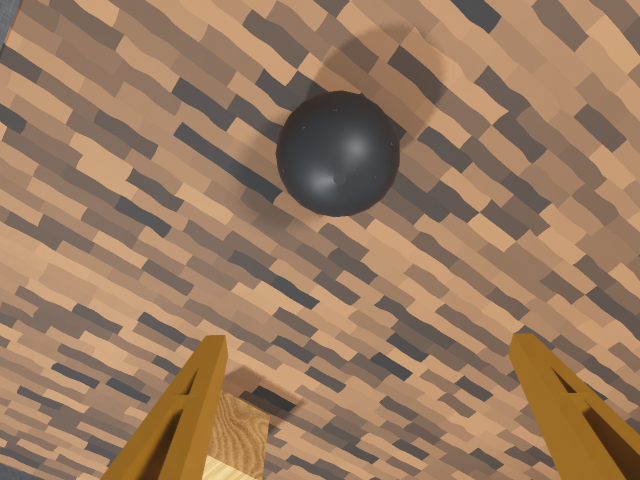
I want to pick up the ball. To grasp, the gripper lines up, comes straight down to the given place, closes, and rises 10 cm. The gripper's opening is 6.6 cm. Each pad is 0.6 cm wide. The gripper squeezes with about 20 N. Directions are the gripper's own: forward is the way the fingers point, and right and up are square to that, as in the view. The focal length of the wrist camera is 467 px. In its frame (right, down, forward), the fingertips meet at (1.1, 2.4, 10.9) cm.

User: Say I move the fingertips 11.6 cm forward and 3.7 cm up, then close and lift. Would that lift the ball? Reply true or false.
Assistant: false
